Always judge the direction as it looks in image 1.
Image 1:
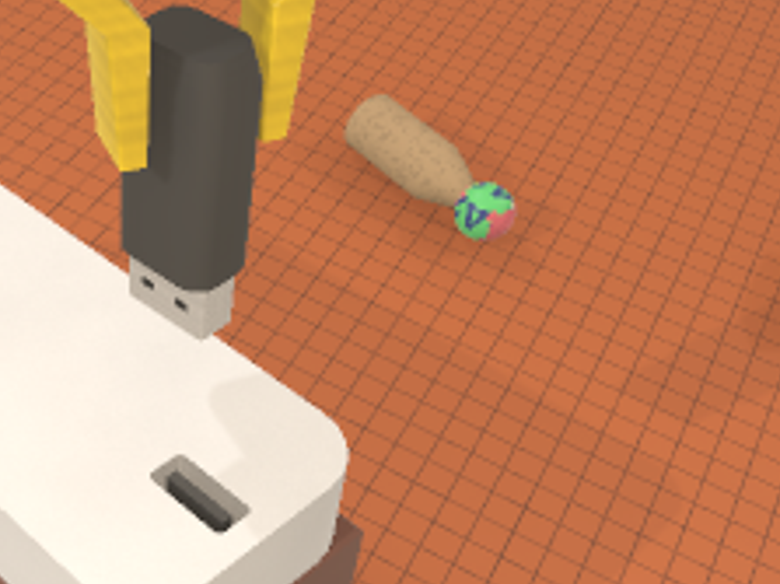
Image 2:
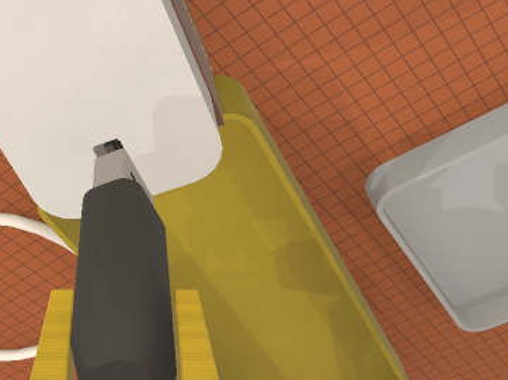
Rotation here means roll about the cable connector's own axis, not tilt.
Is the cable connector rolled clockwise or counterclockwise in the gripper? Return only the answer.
Counterclockwise
